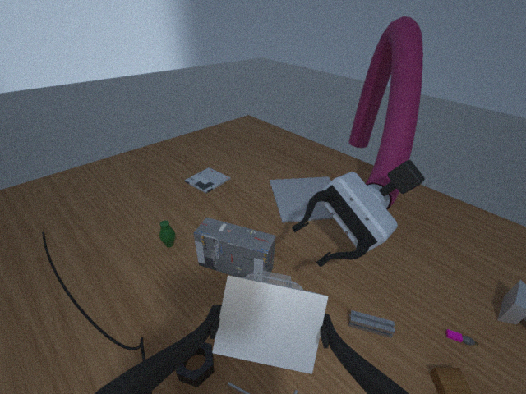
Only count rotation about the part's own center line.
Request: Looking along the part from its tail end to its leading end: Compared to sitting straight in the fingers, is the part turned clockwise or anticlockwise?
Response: clockwise

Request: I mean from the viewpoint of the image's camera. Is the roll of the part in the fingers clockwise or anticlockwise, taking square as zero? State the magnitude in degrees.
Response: clockwise, 7°

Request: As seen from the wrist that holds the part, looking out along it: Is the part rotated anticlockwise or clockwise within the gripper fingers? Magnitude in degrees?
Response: clockwise, 7°

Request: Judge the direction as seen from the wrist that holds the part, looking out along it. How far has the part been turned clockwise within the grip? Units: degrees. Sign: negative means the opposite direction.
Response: 7
